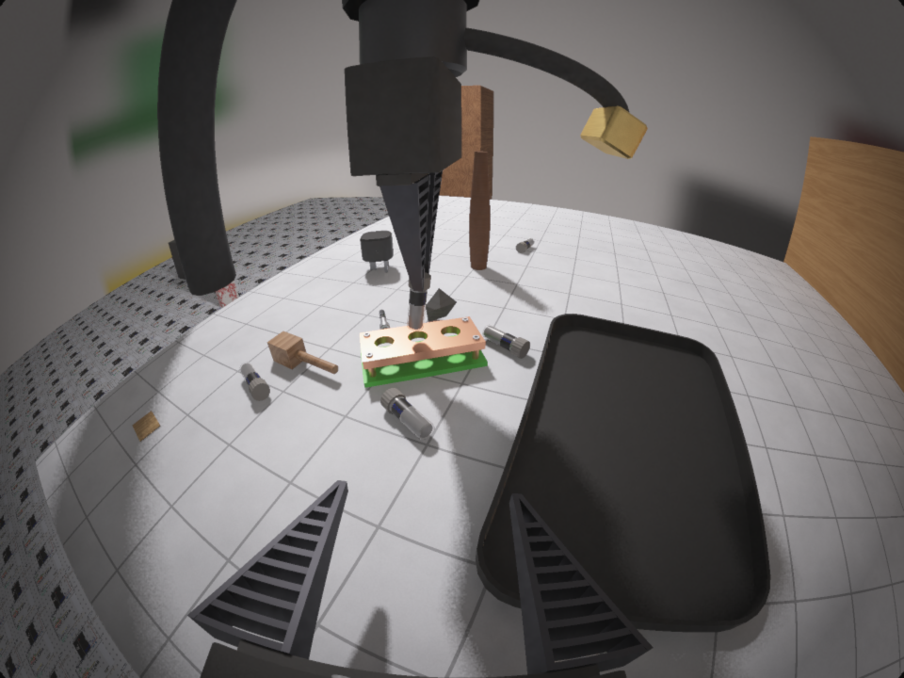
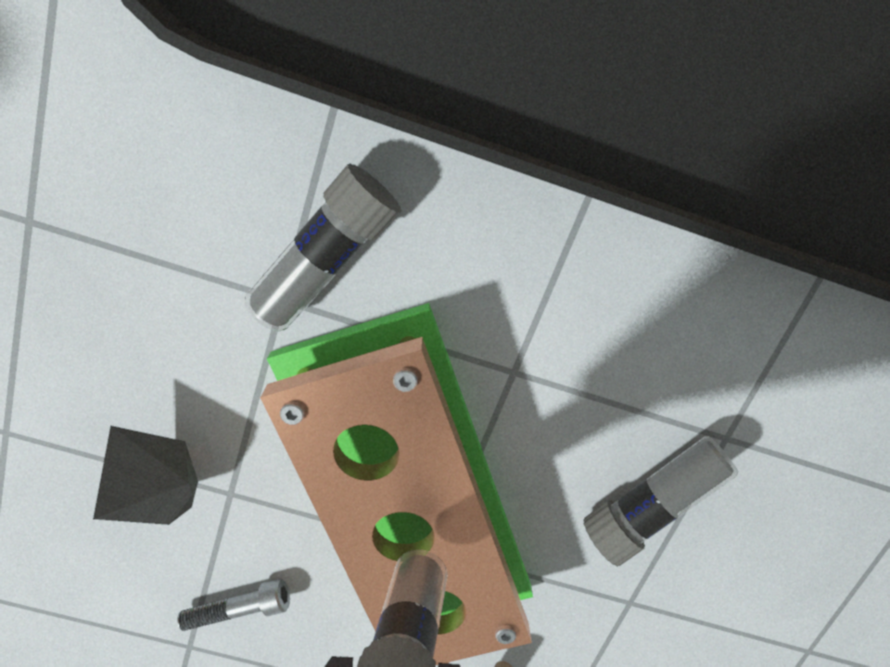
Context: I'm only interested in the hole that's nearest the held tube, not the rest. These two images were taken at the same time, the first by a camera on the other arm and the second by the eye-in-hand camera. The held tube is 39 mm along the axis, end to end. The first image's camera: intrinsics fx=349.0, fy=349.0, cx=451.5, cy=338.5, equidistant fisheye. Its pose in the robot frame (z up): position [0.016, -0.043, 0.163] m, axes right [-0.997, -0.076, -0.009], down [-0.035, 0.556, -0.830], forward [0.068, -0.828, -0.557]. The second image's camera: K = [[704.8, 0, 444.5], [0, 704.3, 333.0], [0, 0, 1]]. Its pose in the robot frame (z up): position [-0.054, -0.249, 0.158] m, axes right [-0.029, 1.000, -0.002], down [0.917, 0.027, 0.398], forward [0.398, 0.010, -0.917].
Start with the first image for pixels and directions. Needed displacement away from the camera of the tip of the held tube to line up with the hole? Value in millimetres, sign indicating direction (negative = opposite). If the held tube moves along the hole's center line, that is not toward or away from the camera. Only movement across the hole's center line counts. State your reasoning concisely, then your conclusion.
The first image: leading end at (415, 327), hole at (417, 336)
The second image: leading end at (421, 570), hole at (403, 537)
Let g be the gap along the axis, d the offset away from the first image's camera, and s the offset to the right in the first image
s ≈ -1.4 mm
In the first image it looks 6.5 mm out along the axis: 0.84 g + 0.55 d = 6.5
In the second image it looks 4.8 mm across the axis (right is positive): -0.97 d - 0.26 s = 4.8
Solving: g = 10.7 mm, d = -4.6 mm
=> 4.6
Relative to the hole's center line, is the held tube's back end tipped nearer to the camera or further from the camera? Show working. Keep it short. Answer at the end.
If it were straight, the held tube would be seen about 58° from end-on
It's seen about 63° from end-on
Its back end leans 63 - 58 = 5° further from the camera, so its leading end points nearer to the camera
=> further
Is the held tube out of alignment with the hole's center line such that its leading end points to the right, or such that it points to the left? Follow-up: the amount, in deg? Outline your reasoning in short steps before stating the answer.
Leading end at (415, 327)
20 mm back along its center line: (417, 301)
If it were straight, that would be at (413, 302)
The difference has a component of 4.3 px to the right
At about 1.45 px/mm, that's 4.3 / 1.45 = 3.0 mm
Its back end leans asin(3.0 / 20) = 9° that way, so its leading end points to the left
=> left, 9 degrees
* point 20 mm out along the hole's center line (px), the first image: (416, 312)
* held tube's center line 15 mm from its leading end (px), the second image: (411, 613)
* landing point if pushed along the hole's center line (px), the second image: (423, 539)
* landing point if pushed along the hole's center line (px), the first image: (416, 339)
